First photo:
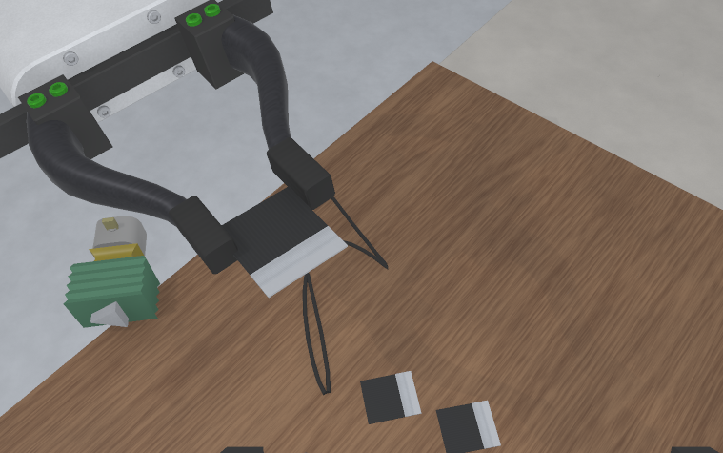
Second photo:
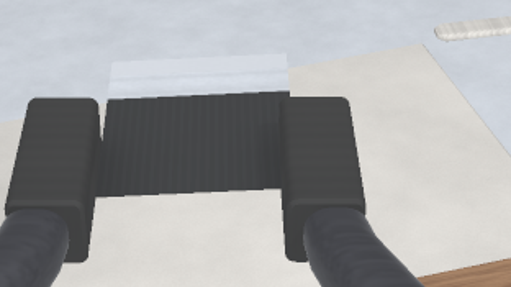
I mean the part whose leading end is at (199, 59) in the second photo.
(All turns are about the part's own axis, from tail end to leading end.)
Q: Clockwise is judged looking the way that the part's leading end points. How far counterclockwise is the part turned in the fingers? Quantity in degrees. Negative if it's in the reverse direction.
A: +3.2
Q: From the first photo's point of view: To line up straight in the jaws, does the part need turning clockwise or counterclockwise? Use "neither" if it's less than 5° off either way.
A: neither
